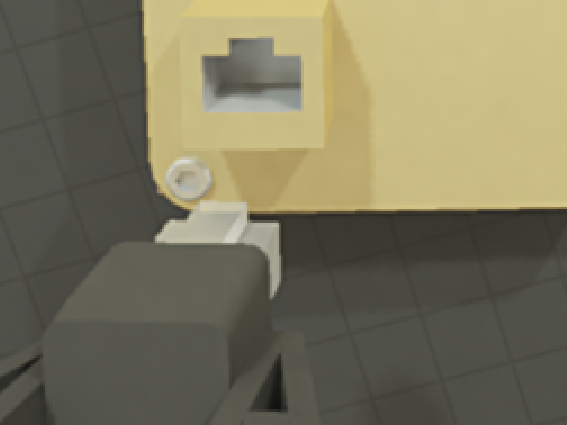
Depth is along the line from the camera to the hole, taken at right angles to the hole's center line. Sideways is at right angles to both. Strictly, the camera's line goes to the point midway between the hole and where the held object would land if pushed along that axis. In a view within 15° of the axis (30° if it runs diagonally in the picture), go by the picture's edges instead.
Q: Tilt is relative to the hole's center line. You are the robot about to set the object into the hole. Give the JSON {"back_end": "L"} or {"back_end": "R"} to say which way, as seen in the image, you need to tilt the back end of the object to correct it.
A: {"back_end": "R"}

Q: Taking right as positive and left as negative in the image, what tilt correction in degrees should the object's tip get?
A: -4°

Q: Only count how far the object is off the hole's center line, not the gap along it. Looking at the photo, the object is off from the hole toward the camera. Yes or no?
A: No
